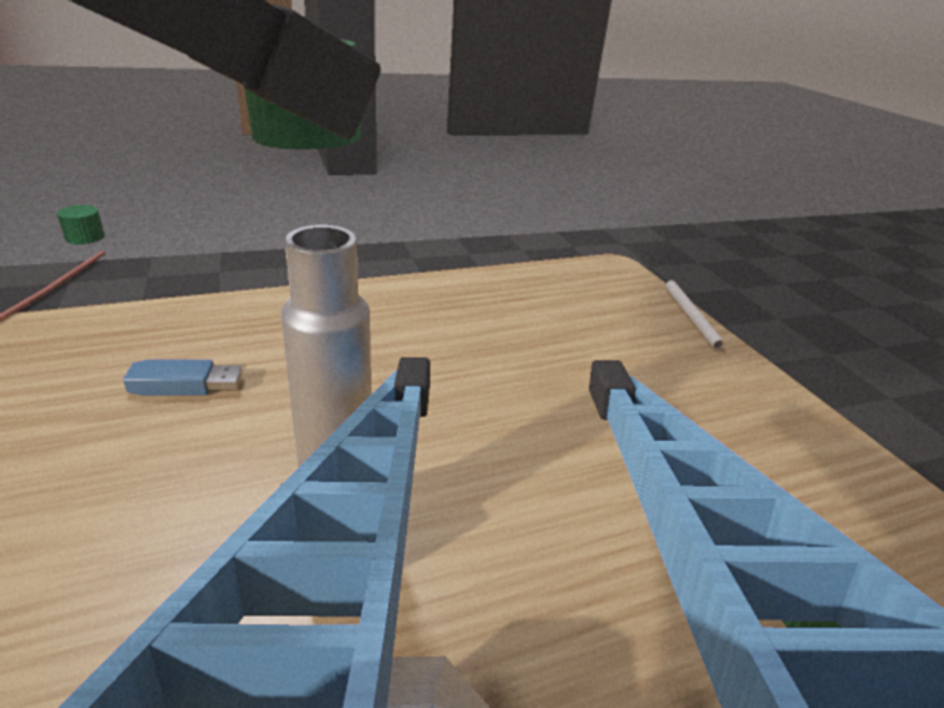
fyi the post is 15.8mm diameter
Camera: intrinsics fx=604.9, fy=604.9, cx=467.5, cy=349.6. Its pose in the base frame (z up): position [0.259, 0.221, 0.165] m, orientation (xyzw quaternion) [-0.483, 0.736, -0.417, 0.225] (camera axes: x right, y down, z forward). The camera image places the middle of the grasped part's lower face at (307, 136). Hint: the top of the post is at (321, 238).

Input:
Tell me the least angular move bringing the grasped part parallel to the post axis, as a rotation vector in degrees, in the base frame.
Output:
[2, -2, 0]

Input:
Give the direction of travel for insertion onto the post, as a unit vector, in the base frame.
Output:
[0.00, 0.00, -1.00]

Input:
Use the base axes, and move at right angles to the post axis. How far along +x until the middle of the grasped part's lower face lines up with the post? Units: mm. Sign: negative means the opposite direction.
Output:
0

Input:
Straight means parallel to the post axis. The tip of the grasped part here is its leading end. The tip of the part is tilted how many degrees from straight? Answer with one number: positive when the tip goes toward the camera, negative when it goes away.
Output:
+2°

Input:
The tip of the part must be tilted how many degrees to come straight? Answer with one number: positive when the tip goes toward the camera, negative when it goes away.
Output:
-2°

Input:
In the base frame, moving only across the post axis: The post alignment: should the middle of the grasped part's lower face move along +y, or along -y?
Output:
-y

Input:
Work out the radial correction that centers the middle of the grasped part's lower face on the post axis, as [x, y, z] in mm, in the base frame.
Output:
[-0.1, -1.3, 0.0]

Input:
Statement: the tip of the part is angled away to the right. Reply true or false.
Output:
true

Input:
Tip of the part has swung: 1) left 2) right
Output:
2
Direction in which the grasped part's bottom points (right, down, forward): [-0.03, 0.85, 0.53]

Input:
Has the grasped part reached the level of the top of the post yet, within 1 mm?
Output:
No
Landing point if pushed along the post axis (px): (315, 238)
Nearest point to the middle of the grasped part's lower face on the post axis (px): (314, 136)
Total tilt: 3°
